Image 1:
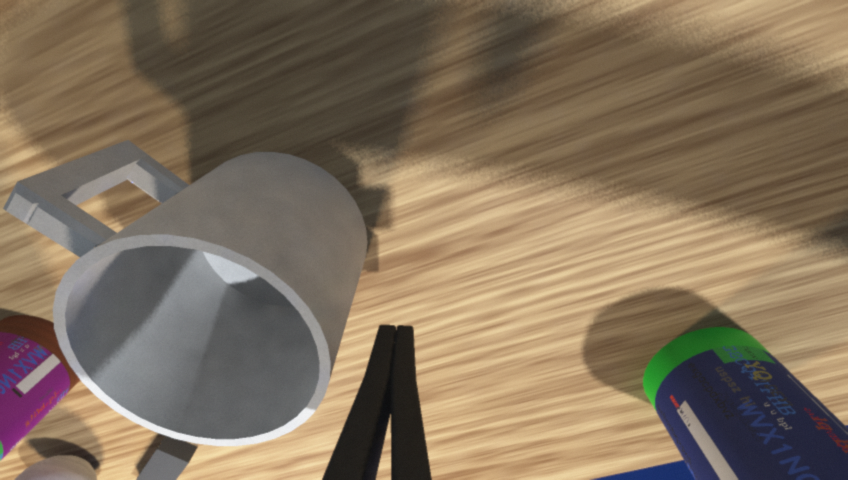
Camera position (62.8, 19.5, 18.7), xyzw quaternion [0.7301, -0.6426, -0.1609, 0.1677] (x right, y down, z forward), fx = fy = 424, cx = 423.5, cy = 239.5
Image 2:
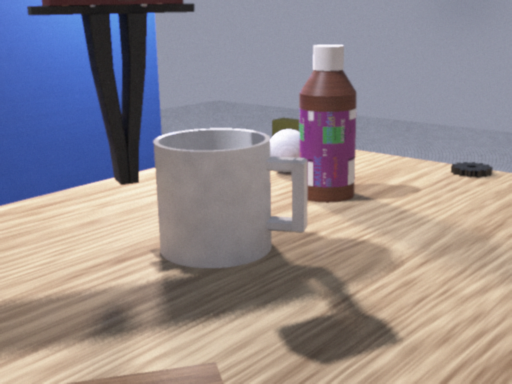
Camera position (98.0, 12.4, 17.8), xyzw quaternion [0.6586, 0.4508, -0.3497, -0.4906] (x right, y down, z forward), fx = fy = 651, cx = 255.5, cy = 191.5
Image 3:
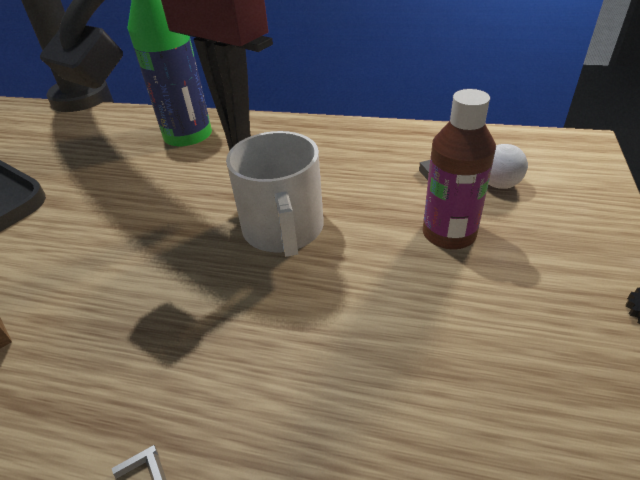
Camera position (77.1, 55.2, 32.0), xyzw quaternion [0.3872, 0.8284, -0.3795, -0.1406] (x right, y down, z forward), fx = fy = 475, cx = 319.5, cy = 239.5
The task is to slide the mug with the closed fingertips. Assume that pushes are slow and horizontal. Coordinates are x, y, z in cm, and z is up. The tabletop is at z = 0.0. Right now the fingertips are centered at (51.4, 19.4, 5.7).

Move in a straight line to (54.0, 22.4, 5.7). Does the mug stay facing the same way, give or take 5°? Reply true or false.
false
